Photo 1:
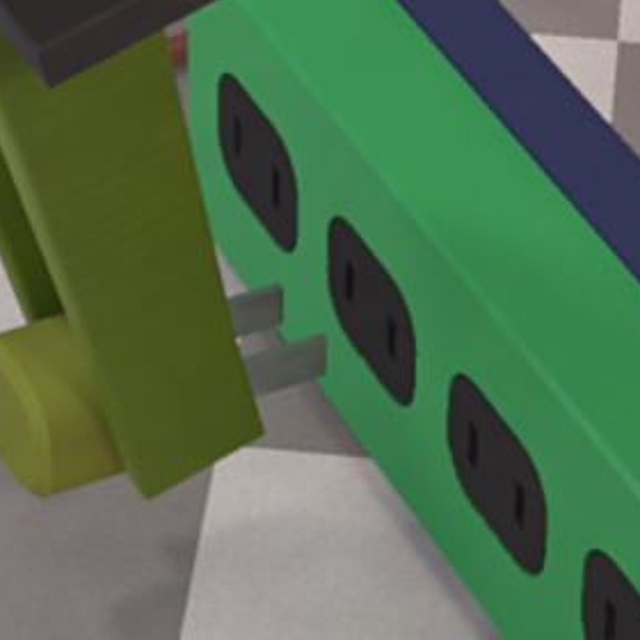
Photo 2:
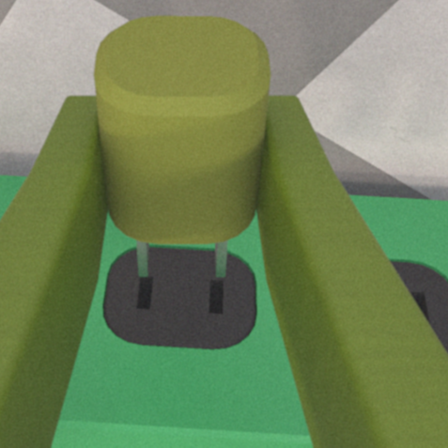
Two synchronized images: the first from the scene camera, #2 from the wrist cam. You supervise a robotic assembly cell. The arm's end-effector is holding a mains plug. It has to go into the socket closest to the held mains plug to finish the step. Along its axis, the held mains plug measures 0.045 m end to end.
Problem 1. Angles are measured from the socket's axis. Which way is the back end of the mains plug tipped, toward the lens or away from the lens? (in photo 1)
Toward the lens
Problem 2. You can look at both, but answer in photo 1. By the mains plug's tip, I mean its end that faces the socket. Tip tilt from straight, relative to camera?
2° away from the camera.
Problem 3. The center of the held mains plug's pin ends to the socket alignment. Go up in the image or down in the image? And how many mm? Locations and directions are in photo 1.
0.6 mm down
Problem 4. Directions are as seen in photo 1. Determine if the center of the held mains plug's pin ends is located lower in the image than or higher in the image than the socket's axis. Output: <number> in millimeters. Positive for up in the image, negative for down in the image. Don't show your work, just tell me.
0.6
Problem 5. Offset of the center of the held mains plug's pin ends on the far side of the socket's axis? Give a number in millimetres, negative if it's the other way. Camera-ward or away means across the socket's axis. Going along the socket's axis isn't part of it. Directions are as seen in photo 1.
-0.6
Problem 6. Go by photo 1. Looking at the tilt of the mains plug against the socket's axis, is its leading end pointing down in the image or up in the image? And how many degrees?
1° down
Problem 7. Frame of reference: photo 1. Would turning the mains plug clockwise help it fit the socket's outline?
Yes.
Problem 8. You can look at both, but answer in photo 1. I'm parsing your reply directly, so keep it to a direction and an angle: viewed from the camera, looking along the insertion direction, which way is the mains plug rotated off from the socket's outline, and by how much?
counterclockwise 3°
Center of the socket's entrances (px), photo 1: (370, 310)
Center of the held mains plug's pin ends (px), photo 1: (303, 327)
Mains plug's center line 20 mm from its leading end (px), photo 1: (172, 368)
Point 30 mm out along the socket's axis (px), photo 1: (173, 374)
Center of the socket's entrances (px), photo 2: (180, 294)
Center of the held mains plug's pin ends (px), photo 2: (182, 262)
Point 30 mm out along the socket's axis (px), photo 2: (185, 177)
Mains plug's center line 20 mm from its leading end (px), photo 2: (182, 183)
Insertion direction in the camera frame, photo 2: [-0.03, 0.69, 0.72]
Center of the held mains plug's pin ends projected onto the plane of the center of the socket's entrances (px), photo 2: (180, 298)
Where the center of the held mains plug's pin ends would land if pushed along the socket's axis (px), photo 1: (370, 306)
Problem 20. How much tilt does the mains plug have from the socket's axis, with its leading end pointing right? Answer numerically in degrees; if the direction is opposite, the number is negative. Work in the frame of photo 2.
1
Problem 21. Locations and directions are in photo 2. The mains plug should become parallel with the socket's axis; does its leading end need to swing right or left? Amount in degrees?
1° left
